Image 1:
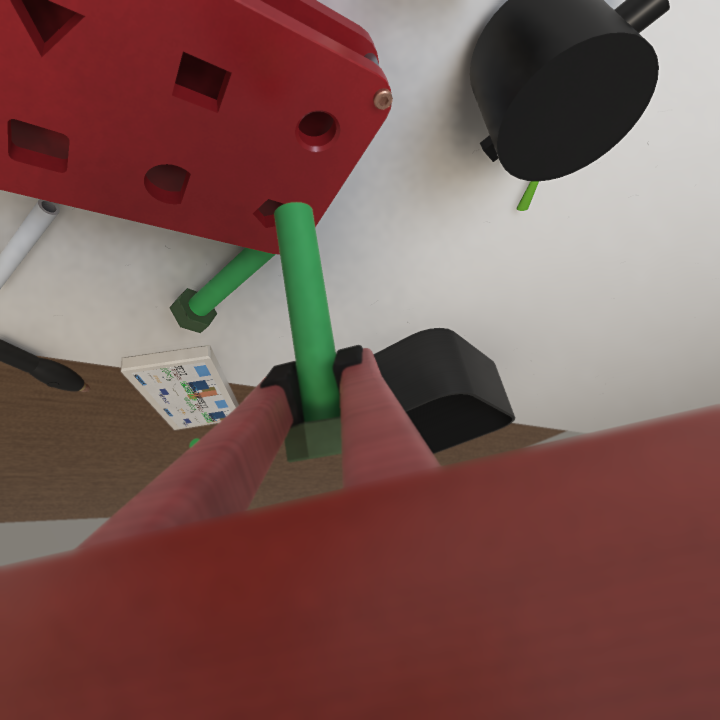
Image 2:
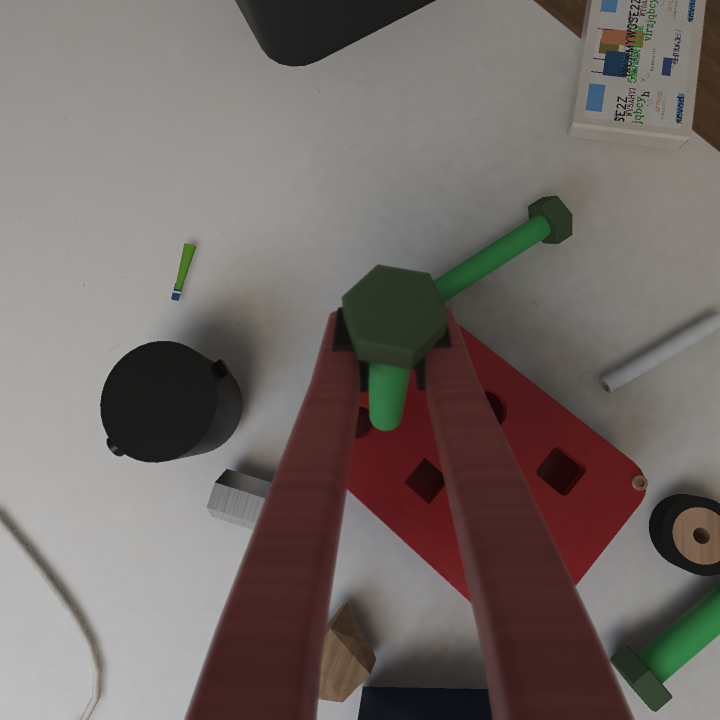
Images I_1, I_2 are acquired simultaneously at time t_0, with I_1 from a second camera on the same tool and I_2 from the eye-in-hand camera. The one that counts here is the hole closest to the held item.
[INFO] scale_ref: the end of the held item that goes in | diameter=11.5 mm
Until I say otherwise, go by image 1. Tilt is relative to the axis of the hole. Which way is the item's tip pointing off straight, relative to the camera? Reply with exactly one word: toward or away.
toward
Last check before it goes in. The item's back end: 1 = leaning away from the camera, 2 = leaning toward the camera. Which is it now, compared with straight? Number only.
1
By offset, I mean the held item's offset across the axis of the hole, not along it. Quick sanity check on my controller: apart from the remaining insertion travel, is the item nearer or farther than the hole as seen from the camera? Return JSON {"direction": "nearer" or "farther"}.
{"direction": "farther"}
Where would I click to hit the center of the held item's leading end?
(293, 212)
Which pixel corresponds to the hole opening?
(317, 131)
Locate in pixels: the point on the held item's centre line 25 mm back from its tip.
(305, 291)
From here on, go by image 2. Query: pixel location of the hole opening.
(358, 420)
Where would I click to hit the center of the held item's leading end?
(385, 415)
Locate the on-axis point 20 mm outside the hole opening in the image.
(353, 418)
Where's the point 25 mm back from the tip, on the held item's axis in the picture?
(387, 388)
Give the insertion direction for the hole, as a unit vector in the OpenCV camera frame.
[0.09, 0.17, 0.98]
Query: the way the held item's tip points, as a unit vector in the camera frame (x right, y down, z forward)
[0.02, 0.43, 0.90]
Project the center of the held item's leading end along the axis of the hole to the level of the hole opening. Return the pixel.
(388, 419)
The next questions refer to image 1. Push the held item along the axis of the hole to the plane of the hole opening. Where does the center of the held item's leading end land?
(281, 143)
